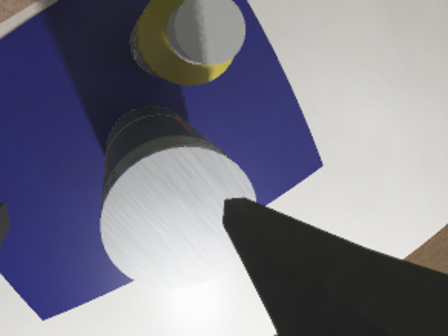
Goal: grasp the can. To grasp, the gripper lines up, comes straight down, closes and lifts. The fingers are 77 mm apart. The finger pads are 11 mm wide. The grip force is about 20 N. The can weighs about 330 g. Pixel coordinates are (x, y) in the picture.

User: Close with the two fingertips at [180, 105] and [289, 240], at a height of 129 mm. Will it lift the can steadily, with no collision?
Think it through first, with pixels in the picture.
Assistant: Way in: clear.
Between the pads: nothing. They close 7 mm short of it.
Answer: No
